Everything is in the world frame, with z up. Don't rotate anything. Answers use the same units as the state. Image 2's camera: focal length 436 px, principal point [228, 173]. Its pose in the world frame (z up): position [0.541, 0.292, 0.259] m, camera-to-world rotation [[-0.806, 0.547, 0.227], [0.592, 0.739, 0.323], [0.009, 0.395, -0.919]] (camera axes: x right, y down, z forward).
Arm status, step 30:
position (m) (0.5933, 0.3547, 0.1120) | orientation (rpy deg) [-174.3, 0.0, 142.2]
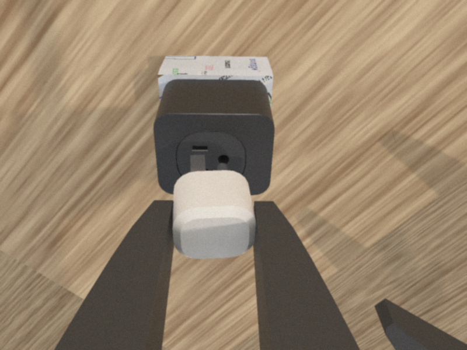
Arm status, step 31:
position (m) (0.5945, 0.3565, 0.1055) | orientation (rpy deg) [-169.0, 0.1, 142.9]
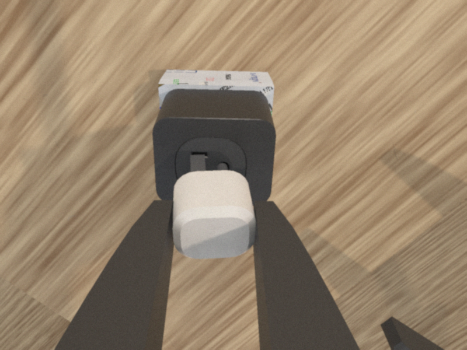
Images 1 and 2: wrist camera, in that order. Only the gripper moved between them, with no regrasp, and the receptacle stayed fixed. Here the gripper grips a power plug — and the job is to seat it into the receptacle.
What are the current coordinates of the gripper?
(0.5945, 0.3565, 0.1055)
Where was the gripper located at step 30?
(0.5933, 0.3547, 0.1120)
